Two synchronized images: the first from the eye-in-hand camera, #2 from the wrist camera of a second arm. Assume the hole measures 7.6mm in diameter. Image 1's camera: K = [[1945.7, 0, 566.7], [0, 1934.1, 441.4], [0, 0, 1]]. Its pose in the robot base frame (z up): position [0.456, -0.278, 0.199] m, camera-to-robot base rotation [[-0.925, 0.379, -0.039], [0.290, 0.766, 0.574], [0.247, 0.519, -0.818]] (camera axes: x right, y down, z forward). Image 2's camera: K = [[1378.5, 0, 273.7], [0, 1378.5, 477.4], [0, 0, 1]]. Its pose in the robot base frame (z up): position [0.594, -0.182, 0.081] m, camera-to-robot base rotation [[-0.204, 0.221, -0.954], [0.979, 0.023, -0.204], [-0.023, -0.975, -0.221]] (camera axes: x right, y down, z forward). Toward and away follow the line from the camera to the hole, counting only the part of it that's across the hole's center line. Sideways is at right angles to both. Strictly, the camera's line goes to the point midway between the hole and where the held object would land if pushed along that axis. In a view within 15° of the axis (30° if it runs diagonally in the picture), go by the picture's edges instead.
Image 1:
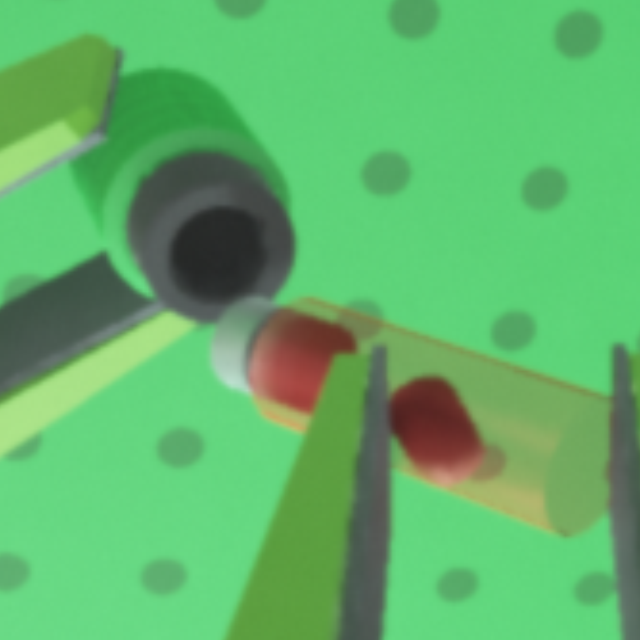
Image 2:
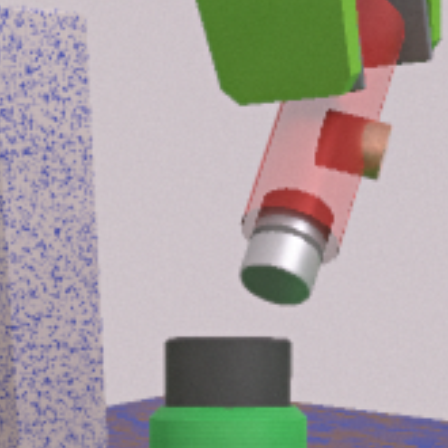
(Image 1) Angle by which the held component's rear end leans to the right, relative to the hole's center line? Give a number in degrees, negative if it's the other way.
+28.8
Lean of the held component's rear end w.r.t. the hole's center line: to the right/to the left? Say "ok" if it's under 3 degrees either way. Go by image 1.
Right
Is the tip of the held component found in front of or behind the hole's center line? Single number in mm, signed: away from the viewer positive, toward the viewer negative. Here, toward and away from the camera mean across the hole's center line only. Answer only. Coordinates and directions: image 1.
+4.6
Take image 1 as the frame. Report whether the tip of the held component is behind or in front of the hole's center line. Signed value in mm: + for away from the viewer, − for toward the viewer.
+4.6
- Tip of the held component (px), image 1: (242, 340)
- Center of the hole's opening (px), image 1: (221, 254)
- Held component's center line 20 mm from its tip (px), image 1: (451, 416)
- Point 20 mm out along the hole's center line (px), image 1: (290, 367)
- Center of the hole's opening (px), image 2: (228, 338)
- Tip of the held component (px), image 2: (274, 285)
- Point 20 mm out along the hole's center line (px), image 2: (227, 120)
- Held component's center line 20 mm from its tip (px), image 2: (328, 114)
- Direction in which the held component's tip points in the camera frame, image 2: [-0.26, 0.89, -0.38]
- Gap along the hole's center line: 4.8 mm
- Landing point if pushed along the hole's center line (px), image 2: (274, 337)
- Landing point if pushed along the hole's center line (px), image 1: (227, 314)
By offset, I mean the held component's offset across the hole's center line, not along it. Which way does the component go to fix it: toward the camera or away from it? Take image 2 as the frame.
Away from the camera, 2.5 mm.
